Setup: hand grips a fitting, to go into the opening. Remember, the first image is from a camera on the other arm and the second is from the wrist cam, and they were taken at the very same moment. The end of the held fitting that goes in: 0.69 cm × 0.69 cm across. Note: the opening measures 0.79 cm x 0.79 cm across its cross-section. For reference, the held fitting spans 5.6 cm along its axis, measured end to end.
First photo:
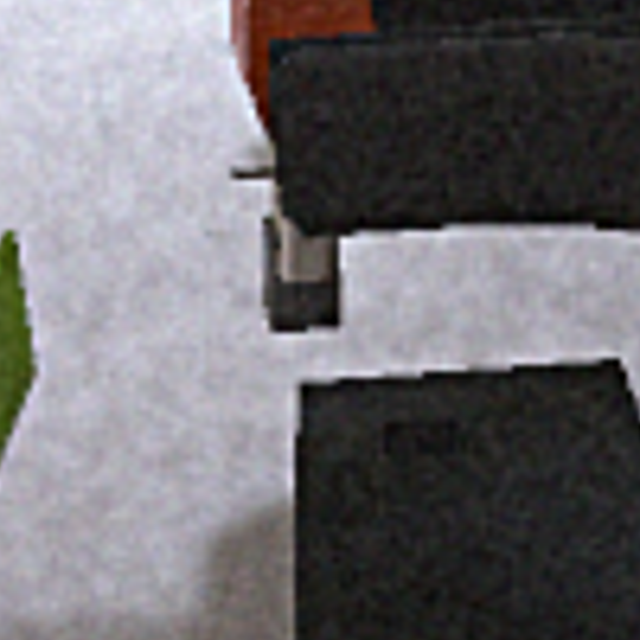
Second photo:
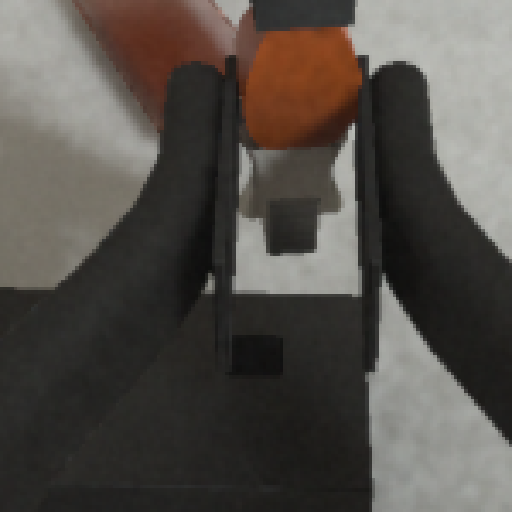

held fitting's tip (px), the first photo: [301, 318]
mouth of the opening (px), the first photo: [422, 437]
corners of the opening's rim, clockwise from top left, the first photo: [381, 422], [459, 416], [465, 452], [384, 458]
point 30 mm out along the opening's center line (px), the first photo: [405, 148]
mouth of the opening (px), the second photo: [254, 355]
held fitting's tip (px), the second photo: [289, 237]
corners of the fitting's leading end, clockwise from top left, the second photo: [261, 221], [309, 217], [317, 253], [267, 257]
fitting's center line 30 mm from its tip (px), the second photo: [297, 68]
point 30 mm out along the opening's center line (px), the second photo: [256, 186]
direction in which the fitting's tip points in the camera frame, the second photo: [-0.04, 0.77, 0.63]
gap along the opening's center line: 11.8 mm
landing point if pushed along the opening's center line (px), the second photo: [286, 299]
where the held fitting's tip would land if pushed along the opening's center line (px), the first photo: [311, 425]

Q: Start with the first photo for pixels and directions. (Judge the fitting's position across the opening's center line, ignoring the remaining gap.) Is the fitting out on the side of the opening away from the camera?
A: Yes

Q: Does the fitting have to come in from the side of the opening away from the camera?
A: Yes

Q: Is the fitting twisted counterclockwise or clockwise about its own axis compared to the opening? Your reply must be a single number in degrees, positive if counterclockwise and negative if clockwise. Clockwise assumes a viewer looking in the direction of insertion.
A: 8

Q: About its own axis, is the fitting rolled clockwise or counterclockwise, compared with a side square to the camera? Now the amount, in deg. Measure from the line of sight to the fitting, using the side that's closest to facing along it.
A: Hard to tell from this view: somewhere between 14 degrees clockwise and 29 degrees counterclockwise. A closer look or another angle would help.

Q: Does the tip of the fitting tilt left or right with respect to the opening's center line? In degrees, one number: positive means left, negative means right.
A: 4

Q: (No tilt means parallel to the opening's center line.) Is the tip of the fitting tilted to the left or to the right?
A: The tip is tilted to the left.

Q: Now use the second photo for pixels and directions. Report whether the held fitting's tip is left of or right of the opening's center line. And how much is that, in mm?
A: right, 4.4 mm

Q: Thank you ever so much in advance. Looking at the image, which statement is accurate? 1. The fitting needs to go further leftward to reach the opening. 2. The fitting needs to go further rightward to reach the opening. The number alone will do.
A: 1
